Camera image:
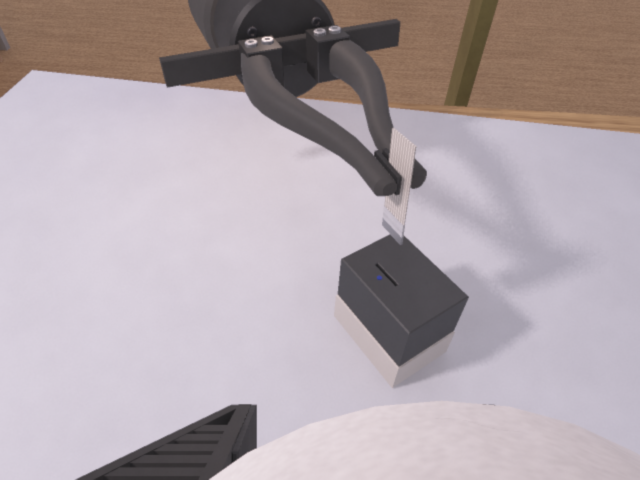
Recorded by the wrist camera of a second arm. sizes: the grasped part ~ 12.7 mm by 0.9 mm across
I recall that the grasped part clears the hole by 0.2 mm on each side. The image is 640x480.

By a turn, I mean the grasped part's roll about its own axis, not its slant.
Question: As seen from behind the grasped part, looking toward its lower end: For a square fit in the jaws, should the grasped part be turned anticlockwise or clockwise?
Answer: Clockwise
